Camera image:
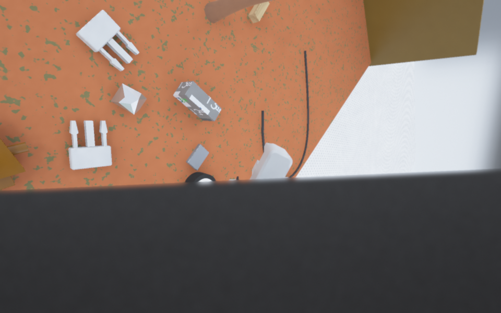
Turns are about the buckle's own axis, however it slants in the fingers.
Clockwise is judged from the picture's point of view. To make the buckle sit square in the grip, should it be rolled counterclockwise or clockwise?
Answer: counterclockwise
